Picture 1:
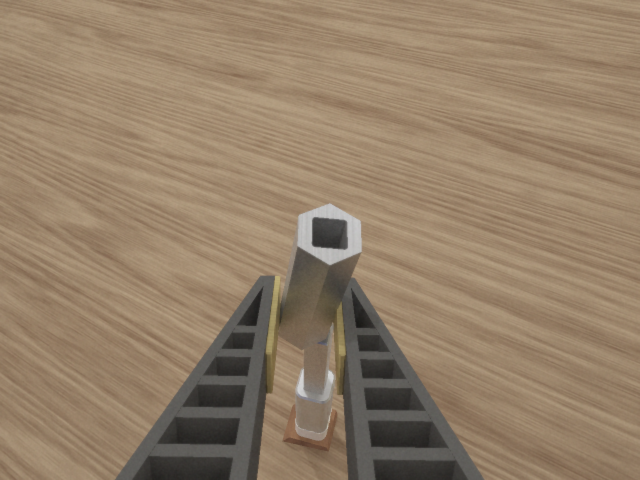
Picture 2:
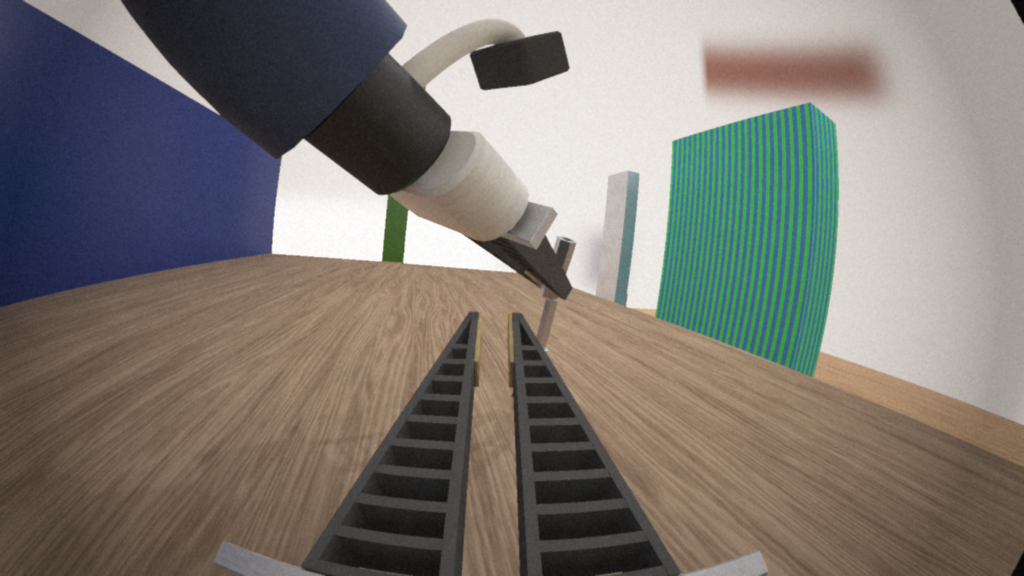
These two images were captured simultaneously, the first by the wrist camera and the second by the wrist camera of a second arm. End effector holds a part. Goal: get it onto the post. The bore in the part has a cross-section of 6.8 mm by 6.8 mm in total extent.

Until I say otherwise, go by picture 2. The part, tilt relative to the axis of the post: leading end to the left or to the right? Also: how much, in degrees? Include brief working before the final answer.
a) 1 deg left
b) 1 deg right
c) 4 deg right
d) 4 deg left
Leading end at (548, 295)
30 mm back along its center line: (561, 256)
If it were straight, that would be at (558, 254)
The difference has a component of 3.3 px to the right
At about 1.48 px/mm, that's 3.3 / 1.48 = 2.2 mm
Its back end leans asin(2.2 / 30) = 4° that way, so its leading end points to the left
Answer: d
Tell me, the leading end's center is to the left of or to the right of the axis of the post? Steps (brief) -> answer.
Leading end at (548, 295), post at (551, 300)
Gap along the axis ≈ 1.7 mm
Pushed straight on, it lands at (548, 297)
Its miss has a component of 4.2 px to the left
Scale that way ≈ 1.44 px/mm
Offset = 4.2 / 1.44 = 2.9 mm
Answer: left
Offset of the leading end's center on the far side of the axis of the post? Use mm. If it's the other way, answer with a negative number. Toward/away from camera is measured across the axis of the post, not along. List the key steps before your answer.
Picture 2: leading end at (548, 295), post at (551, 300)
Picture 1: leading end at (302, 324), post at (319, 331)
Let g be the gap along the axis, d the offset away from picture 2's camera, and s the offset to the right in picture 2
s ≈ -2.9 mm
In picture 2 it looks 2.5 mm out along the axis: 0.96 g + 0.29 d = 2.5
In picture 1 it looks -4.3 mm across the axis (right is positive): -0.63 d + 0.78 s = -4.3
Solving: g = 1.6 mm, d = 3.2 mm
Answer: +3.2
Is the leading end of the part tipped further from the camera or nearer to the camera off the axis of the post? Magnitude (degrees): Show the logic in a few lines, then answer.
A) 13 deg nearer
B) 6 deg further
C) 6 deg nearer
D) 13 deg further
If it were straight, the part would be seen about 74° from end-on
It's seen about 68° from end-on
Its back end leans 74 - 68 = 6° nearer to the camera, so its leading end points further from the camera
Answer: B
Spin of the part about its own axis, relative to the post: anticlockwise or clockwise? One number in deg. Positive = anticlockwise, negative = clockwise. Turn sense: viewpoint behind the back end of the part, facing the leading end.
+14
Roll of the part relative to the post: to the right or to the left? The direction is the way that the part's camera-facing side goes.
right
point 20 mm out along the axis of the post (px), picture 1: (321, 291)
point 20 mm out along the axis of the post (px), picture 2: (558, 272)
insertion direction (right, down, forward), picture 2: [-0.20, 0.94, 0.28]
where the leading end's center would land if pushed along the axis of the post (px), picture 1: (302, 327)
